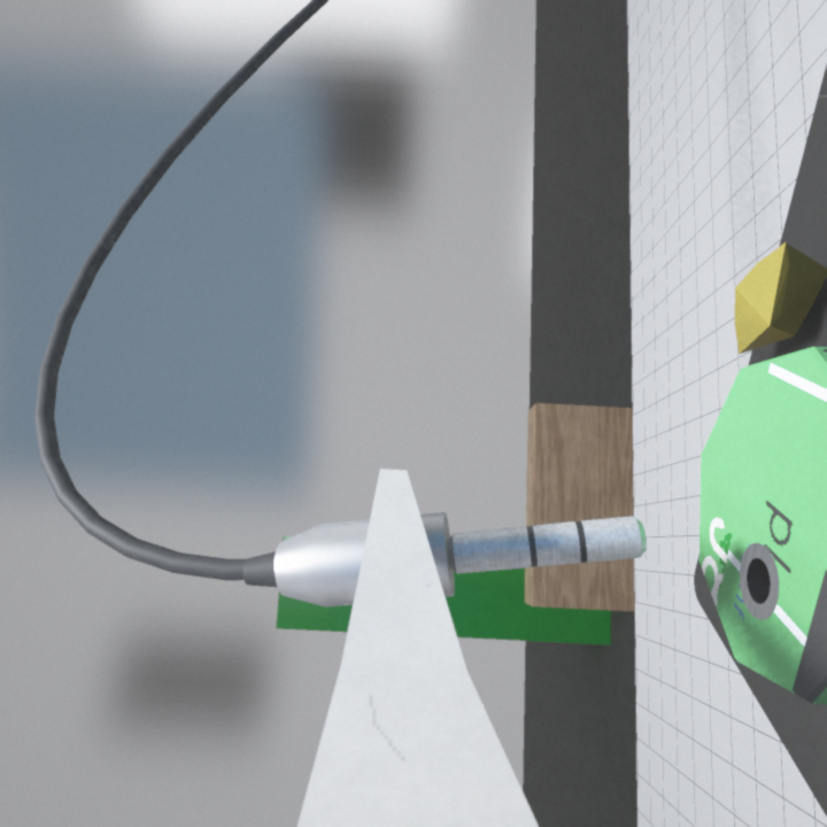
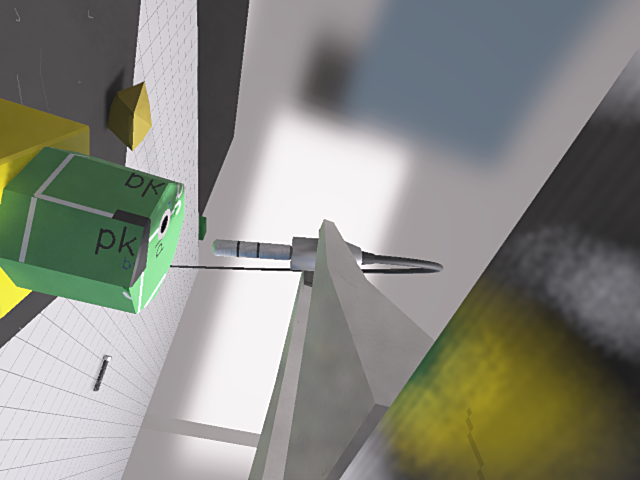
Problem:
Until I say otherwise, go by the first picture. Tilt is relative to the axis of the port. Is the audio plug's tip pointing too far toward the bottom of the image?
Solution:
No
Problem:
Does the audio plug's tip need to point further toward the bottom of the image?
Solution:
Yes
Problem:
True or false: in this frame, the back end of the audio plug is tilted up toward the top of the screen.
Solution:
False
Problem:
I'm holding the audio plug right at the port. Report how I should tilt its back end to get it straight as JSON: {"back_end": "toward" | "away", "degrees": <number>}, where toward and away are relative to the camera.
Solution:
{"back_end": "toward", "degrees": 9}
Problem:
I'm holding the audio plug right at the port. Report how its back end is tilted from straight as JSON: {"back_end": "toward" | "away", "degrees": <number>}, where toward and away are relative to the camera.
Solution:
{"back_end": "away", "degrees": 9}
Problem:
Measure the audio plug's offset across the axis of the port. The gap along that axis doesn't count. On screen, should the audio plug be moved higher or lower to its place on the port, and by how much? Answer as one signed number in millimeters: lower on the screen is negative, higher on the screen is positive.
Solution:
-6 mm
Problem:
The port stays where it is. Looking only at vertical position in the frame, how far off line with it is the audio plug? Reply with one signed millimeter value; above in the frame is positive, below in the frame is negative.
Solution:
+6 mm
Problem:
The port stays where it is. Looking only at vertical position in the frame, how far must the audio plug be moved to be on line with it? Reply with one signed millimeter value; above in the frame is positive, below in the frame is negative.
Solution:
-6 mm
